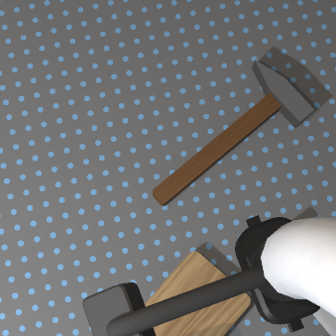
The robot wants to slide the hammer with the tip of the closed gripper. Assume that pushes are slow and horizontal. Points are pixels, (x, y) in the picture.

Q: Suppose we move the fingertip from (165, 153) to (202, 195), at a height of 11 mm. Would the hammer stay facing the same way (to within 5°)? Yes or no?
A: No
